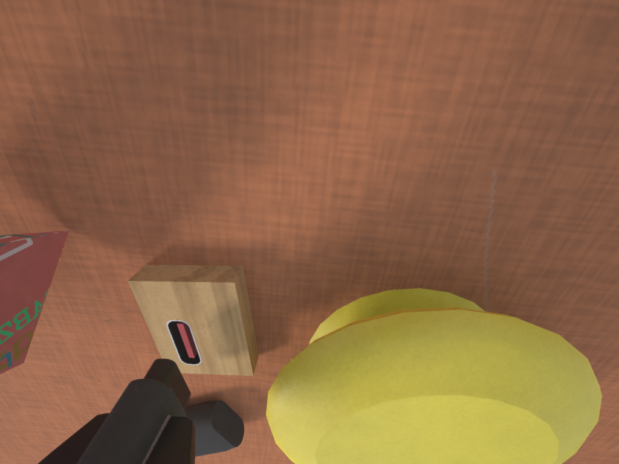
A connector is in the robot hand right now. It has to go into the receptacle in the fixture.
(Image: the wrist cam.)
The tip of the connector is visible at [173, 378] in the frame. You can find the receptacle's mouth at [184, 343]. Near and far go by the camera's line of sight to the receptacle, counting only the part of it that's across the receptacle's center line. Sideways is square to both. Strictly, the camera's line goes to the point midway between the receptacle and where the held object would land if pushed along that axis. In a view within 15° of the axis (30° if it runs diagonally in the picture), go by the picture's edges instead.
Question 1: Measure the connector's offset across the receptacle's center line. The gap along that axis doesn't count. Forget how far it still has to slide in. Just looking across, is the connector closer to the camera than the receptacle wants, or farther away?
farther away
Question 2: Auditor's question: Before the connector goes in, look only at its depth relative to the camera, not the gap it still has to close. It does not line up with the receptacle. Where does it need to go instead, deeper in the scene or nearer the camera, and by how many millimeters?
Nearer the camera, 3.2 mm
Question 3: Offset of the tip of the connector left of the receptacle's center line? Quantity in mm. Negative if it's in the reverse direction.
-2.1
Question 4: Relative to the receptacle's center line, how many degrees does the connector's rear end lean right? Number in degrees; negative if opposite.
1.8
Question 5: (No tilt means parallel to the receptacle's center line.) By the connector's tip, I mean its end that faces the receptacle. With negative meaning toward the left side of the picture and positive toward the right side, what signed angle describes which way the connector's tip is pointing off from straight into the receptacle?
-1.8°
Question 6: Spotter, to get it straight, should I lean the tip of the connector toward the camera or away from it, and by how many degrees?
Away from the camera, 3.1°
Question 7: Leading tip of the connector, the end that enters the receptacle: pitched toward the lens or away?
Toward the lens
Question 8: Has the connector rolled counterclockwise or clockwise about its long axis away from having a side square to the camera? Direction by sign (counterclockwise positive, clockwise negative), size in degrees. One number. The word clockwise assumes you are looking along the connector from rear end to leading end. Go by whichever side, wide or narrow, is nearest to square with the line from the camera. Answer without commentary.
30.9
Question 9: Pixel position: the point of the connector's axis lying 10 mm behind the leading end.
[154, 417]
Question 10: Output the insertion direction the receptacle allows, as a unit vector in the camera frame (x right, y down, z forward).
[0.06, -0.46, 0.89]
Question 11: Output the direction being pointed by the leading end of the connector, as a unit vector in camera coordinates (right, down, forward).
[0.06, -0.51, 0.86]
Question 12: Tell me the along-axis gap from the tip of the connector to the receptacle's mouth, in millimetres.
8.7
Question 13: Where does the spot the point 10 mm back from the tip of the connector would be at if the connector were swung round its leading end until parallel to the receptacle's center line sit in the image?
[153, 415]
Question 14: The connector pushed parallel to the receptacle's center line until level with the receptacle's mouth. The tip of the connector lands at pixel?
[188, 351]
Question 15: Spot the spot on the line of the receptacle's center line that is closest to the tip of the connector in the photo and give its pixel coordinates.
[169, 369]
